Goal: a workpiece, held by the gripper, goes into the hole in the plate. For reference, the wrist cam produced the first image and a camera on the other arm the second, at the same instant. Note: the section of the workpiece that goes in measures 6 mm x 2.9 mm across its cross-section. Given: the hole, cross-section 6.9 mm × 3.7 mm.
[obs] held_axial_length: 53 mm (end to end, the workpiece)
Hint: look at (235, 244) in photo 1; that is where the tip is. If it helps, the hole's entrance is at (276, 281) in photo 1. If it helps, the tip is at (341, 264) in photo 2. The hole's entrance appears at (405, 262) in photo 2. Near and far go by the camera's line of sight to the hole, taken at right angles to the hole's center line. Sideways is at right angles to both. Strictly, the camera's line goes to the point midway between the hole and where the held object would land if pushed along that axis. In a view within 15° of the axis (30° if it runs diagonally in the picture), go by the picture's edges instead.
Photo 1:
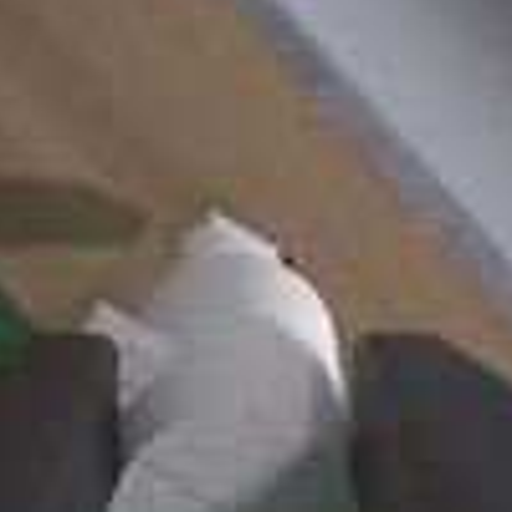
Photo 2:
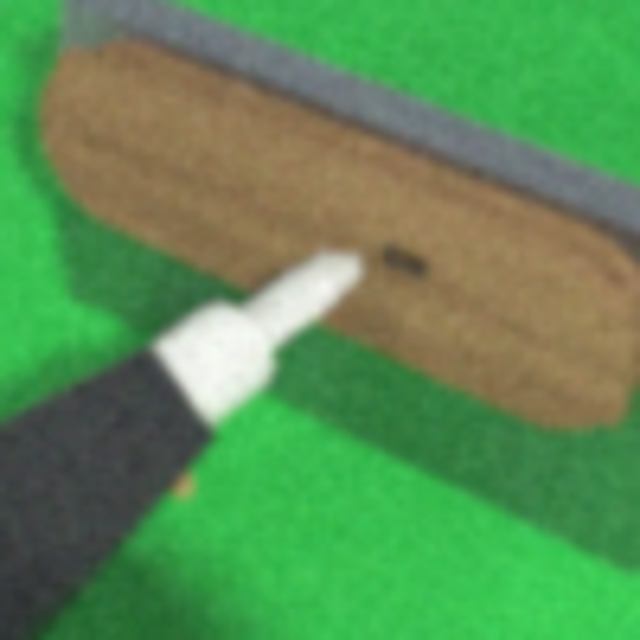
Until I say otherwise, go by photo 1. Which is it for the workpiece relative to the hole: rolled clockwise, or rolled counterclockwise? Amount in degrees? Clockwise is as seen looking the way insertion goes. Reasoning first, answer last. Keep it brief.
Across its tip, its midline runs from (199, 224) to (270, 264)
Matched to the hole, that would run from (208, 214) to (262, 274)
So it's rolled about 19° counterclockwise
Final answer: counterclockwise, 19 degrees

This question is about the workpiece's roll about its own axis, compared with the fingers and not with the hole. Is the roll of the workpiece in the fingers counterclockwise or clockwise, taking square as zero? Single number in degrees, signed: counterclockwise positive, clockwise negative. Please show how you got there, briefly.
Across its tip, its midline runs from (199, 224) to (270, 264)
Square in the fingers, that would run from (194, 244) to (276, 244)
So it's rolled about 31° clockwise
Final answer: -31

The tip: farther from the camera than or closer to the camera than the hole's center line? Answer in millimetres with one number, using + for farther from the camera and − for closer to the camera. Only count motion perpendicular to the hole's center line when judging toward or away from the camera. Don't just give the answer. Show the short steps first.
Photo 1: tip at (235, 244), hole at (276, 281)
Photo 2: tip at (341, 264), hole at (405, 262)
Let g be the gap along the axis, d the offset away from photo 1's camera, and s the offset to the right in photo 1
s ≈ -3.0 mm
In photo 1 it looks -2.9 mm out along the axis: 0.28 g + 0.96 d + 0.03 s = -2.9
In photo 2 it looks 6.7 mm out along the axis: 0.71 g + 0.03 d - 0.71 s = 6.7
Solving: g = 6.6 mm, d = -4.9 mm
Final answer: -4.9

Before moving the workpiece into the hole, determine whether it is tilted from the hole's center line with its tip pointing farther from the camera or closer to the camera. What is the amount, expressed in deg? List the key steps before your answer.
If it were straight, the workpiece would be seen about 15° from end-on
It's seen about 15° from end-on
Its tail end leans 15 - 15 = 0°
Final answer: 0 degrees
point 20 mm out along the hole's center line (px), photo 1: (281, 365)
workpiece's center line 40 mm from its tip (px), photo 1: (235, 436)
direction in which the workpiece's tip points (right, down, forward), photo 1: [0.00, -0.15, 0.99]
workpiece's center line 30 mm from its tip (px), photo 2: (202, 370)
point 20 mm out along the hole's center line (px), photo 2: (318, 331)
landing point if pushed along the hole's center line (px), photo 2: (370, 241)
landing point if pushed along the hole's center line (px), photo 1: (235, 221)
